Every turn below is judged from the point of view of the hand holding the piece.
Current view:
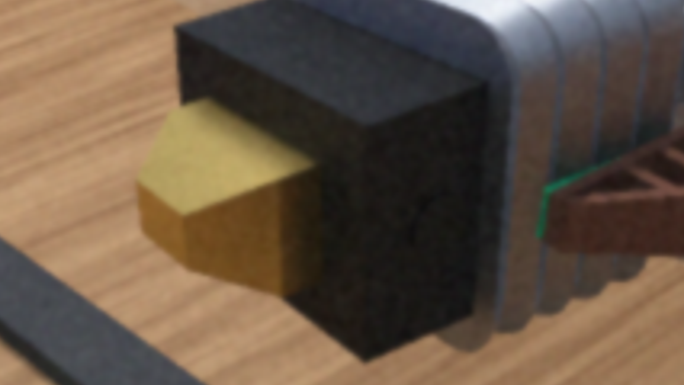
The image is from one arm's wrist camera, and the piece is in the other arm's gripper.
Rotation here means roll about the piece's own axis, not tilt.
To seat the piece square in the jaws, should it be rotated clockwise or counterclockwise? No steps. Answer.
counterclockwise
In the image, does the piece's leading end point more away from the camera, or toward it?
toward
